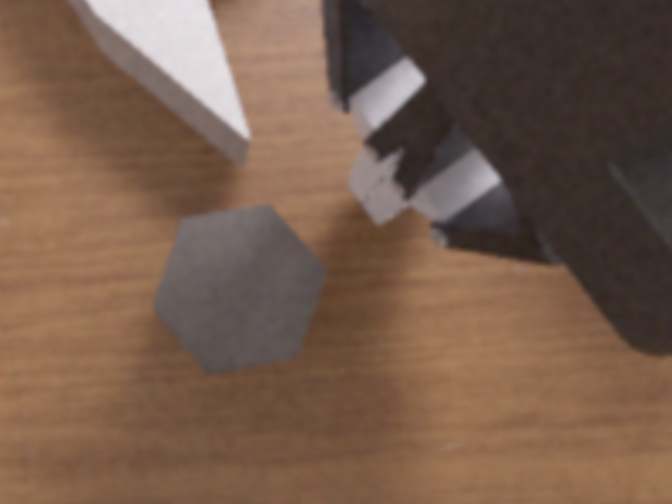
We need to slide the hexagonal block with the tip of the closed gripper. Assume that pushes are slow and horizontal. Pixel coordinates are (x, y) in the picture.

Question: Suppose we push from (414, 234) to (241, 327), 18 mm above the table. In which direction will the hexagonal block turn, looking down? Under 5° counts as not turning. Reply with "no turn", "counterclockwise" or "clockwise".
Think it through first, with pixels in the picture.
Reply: In the picture, it goes mostly left.
The center of mass is at (237, 292).
The push's line passes below the center of mass.
Pushing left, below the center of mass, turns it clockwise.
Answer: clockwise
